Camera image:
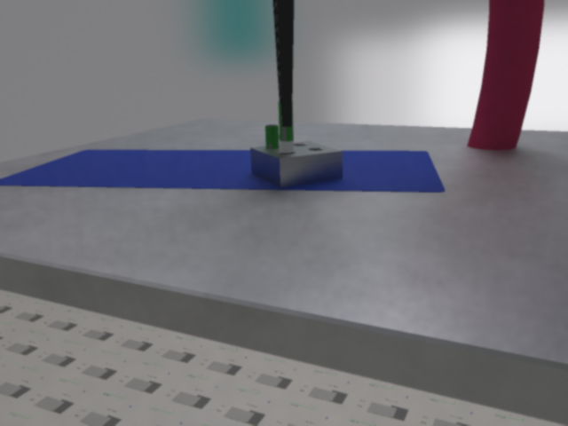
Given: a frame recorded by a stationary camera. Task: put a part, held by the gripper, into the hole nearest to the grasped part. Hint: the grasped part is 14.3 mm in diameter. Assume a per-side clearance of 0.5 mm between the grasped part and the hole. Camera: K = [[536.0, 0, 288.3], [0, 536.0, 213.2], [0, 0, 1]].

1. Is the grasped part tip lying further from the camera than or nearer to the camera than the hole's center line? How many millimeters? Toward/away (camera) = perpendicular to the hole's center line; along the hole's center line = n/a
Can't tell exactly from this view: somewhere between 7.0 mm nearer and 16.0 mm further. A closer look or another angle would help.

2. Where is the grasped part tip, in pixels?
(286, 152)

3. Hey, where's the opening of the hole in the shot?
(286, 152)

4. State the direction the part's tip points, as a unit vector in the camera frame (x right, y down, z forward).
[0.03, 0.96, 0.29]

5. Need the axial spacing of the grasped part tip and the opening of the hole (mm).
0.5 mm

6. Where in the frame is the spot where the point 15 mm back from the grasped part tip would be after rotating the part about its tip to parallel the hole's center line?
(286, 137)

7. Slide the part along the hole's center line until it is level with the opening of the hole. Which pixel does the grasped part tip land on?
(286, 152)
